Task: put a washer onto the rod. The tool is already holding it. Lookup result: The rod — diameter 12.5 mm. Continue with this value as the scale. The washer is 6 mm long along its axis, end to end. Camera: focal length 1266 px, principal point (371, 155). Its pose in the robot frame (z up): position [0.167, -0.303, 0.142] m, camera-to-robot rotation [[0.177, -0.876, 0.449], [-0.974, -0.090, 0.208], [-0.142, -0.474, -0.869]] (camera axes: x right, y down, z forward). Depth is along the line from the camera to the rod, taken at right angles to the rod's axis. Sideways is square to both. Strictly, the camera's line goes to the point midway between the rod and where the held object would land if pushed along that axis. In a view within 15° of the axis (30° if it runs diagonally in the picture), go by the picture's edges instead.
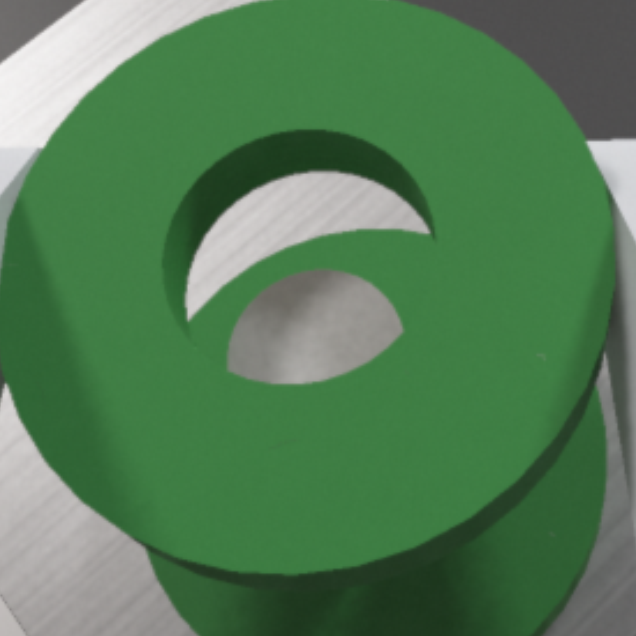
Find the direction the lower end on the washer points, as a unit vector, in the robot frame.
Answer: [0.00, 0.02, -1.00]
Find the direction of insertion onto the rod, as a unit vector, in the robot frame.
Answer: [0.00, 0.00, -1.00]
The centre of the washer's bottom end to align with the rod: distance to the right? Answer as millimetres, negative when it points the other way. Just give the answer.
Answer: -1.9
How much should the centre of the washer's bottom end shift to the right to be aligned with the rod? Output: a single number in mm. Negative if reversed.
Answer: -1.9
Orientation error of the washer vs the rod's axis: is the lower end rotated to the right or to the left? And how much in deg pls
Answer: left, 1°
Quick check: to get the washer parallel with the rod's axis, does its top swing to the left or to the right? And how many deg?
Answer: left, 1°
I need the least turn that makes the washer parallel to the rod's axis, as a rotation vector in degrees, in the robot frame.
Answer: [-1, 0, 0]
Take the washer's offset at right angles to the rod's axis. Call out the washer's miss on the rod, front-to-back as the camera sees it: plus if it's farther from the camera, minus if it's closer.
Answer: +3.6 mm
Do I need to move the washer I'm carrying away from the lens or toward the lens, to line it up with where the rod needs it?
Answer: I need to move it toward the lens.
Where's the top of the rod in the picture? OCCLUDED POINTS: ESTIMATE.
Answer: (315, 353)
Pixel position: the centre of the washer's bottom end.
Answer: (313, 287)
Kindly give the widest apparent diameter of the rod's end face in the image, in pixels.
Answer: 182 px
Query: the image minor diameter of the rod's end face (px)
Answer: 167 px
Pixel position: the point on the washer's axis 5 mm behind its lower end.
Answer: (301, 258)
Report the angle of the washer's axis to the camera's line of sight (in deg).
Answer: 24°
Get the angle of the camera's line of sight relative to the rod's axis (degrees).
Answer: 22°
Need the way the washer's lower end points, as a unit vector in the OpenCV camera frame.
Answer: [0.12, 0.47, 0.87]
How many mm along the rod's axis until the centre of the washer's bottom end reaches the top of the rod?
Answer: 1.9 mm
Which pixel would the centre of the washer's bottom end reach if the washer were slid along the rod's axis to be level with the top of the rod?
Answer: (318, 297)
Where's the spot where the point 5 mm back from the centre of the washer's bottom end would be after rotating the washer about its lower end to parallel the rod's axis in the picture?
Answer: (299, 258)
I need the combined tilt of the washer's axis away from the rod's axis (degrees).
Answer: 1°
